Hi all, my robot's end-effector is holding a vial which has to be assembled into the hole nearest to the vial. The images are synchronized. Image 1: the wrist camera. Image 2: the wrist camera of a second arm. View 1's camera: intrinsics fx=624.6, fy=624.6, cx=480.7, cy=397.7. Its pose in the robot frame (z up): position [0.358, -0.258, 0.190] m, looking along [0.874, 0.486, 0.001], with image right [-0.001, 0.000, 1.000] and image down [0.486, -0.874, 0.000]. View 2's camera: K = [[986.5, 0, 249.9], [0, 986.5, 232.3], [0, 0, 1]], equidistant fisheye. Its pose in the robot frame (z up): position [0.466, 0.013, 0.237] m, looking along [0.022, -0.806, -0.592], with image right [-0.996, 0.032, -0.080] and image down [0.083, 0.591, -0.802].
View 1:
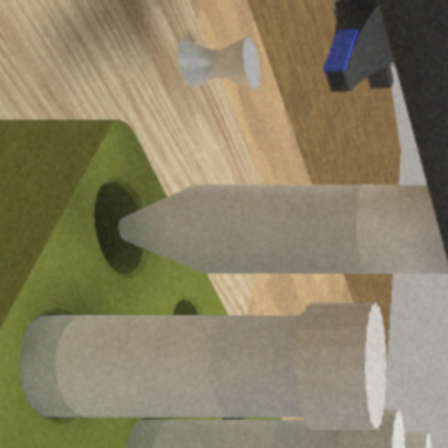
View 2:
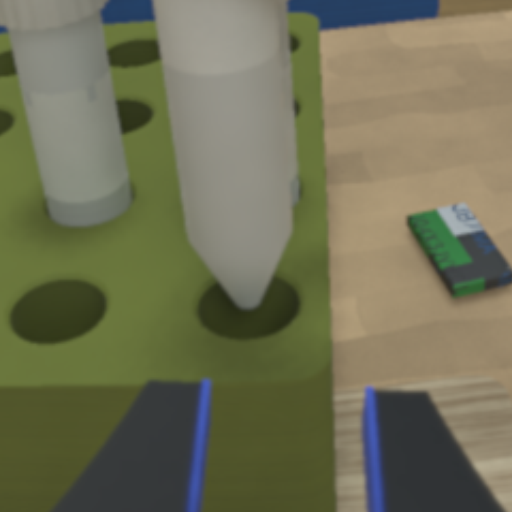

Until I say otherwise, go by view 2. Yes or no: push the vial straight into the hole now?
Yes. It's lined up and straight, so guide it straight in.

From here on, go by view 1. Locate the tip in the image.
(124, 229)

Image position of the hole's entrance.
(124, 228)

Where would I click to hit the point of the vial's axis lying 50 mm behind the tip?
(327, 230)

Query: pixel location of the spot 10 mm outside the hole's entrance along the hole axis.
(164, 228)

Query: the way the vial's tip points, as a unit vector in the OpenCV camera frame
[-1.00, 0.00, 0.00]

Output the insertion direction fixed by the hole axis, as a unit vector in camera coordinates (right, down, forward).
[-1.00, 0.00, 0.00]

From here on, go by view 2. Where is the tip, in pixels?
(248, 300)

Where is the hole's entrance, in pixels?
(248, 301)

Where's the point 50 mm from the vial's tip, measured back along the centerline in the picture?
(225, 92)

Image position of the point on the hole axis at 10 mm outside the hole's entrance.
(244, 264)

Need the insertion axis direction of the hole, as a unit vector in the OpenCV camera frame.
[0.08, 0.80, 0.59]

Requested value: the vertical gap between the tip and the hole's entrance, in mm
0.2 mm

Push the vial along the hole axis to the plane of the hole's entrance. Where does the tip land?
(248, 300)

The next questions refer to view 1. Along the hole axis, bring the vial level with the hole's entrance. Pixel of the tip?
(124, 229)
